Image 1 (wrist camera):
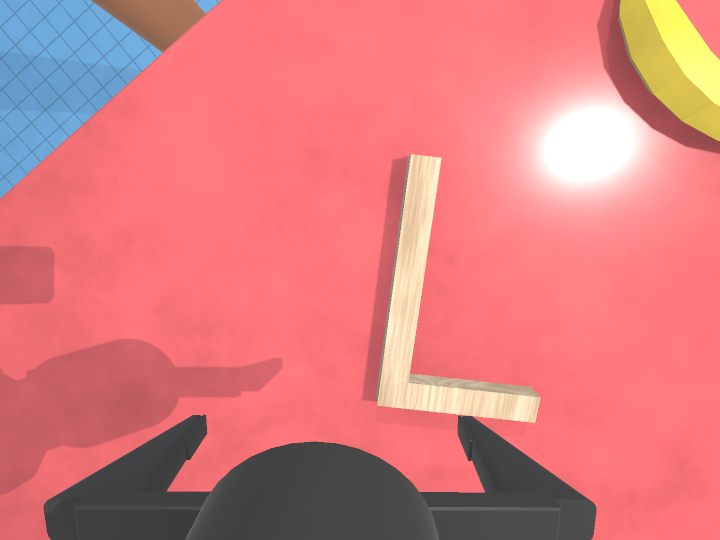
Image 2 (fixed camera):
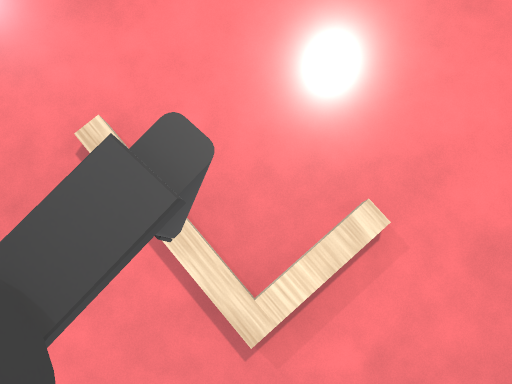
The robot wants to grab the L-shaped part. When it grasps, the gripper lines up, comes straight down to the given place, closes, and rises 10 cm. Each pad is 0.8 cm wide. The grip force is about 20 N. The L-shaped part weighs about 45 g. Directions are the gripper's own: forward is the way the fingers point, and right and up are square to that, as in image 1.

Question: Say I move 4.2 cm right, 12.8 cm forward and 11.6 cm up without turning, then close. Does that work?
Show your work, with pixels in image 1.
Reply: Open fingertips: (338, 142) and (485, 142)
Their height above the table: 0.7 cm
Way in: clear.
Between the pads: nothing. They close 0.4 cm to the side of it.
Answer: No.
